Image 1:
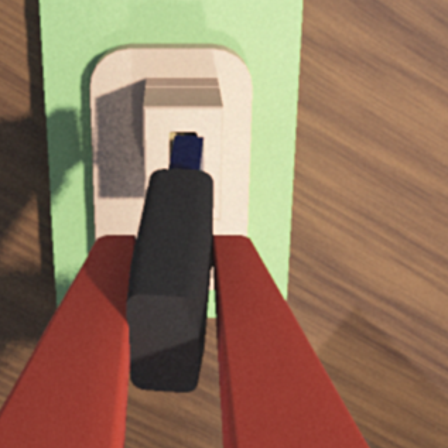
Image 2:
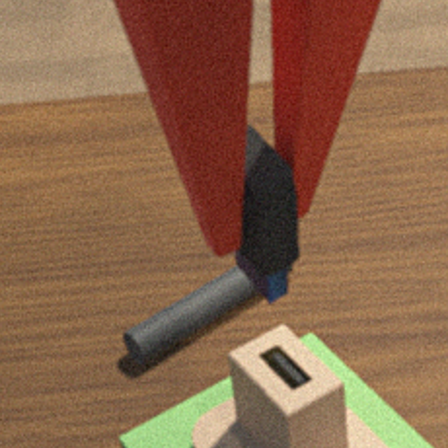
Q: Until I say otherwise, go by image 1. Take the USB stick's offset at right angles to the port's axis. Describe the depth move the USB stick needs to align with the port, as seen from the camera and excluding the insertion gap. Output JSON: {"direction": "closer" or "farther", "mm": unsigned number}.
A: {"direction": "farther", "mm": 6.7}
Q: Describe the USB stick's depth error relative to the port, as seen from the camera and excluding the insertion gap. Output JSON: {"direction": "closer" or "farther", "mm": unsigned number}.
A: {"direction": "closer", "mm": 6.7}
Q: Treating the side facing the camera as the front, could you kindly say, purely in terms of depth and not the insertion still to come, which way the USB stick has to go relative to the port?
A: Toward the back
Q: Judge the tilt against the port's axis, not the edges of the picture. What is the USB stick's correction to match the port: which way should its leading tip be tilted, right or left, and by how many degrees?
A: Left, 6 degrees
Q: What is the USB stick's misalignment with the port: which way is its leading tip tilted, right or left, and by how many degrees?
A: Right, 6 degrees
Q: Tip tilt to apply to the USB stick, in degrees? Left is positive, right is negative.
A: +6°
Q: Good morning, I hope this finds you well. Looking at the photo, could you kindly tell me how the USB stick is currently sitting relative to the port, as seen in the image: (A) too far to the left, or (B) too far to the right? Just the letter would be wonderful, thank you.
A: B
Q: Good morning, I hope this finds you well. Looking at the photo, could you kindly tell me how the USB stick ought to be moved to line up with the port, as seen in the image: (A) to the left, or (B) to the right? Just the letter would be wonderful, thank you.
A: A
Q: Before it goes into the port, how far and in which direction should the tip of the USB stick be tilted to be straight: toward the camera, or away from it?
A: 12° away from the camera
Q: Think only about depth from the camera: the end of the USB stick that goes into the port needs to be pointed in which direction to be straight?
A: Away from the camera
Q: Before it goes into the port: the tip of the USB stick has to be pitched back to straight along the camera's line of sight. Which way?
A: Away from the lens
